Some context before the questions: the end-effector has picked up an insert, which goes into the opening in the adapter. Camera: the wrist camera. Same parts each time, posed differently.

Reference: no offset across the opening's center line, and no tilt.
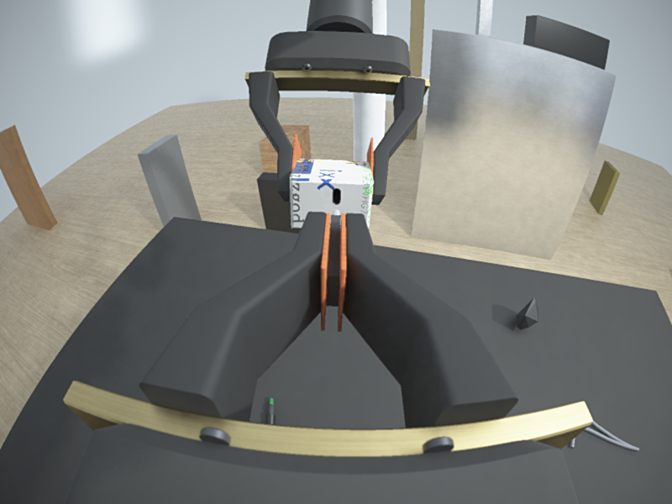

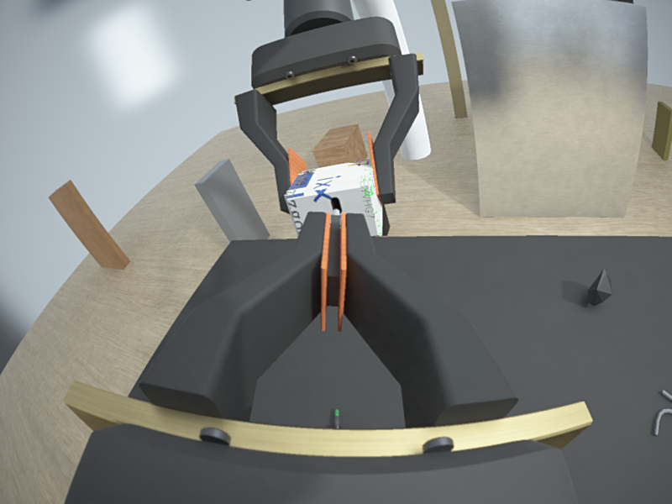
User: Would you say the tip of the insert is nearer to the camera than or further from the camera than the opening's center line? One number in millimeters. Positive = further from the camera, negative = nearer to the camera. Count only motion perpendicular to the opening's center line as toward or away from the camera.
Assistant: 1

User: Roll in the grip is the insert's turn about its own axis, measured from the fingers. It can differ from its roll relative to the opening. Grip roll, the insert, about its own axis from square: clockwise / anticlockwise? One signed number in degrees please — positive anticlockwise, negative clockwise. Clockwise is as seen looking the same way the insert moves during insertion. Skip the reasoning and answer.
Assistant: 0.0

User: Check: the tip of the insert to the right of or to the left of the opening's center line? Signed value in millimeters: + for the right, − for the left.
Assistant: 1

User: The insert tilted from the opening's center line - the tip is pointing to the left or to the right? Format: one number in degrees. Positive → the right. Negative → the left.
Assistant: -5.9
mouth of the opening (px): (336, 205)
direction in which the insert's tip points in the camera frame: [0.02, -0.55, 0.83]

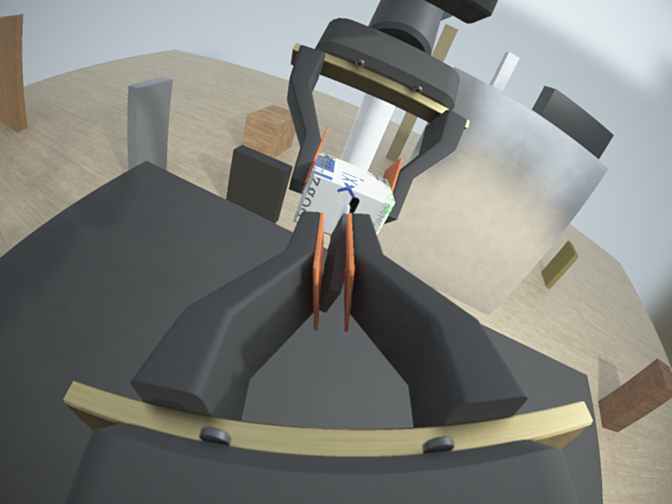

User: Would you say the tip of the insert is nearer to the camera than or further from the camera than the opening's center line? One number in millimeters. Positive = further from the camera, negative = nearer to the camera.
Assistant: -3

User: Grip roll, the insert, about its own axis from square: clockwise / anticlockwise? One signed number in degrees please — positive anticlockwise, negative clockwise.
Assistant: -21.8

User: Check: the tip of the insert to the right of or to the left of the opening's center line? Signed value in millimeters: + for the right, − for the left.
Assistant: -4

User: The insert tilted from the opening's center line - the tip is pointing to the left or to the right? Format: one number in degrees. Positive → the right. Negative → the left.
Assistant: 4.8
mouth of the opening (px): (353, 205)
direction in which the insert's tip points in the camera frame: [0.12, -0.67, 0.73]

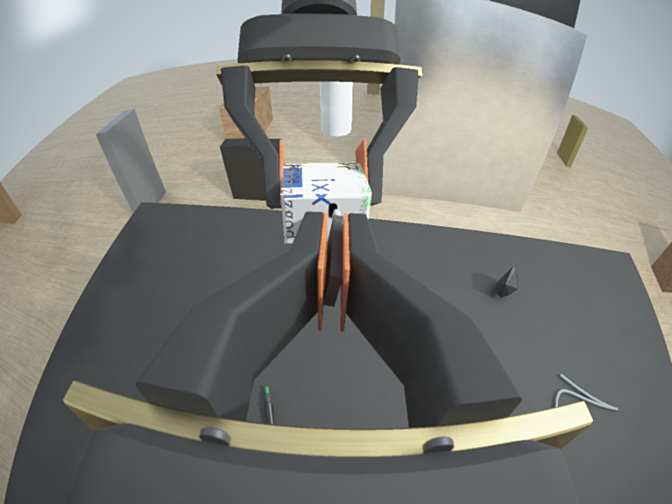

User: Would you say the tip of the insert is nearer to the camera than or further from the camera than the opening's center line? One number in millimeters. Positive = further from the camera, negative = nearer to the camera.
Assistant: -3

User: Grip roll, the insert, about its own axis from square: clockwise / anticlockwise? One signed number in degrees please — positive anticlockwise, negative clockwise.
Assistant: -9.8

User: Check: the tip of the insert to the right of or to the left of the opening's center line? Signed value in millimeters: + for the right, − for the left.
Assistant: 1

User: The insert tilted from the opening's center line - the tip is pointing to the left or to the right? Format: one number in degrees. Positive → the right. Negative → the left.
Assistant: 5.8
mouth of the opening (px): (332, 211)
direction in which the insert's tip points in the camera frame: [0.02, -0.55, 0.83]

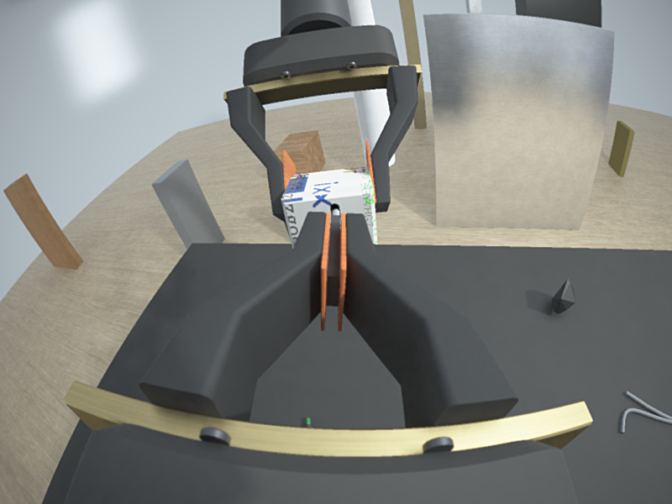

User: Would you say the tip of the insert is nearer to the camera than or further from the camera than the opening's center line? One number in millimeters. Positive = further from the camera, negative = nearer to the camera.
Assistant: 0

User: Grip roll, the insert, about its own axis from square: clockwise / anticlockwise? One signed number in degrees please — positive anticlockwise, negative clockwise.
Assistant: 0.0

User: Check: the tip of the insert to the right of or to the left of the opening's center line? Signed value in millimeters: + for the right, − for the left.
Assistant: 0

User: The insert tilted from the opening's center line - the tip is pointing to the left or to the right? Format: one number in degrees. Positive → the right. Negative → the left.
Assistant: 0.0
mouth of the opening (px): (335, 212)
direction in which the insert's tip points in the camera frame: [0.02, -0.55, 0.83]
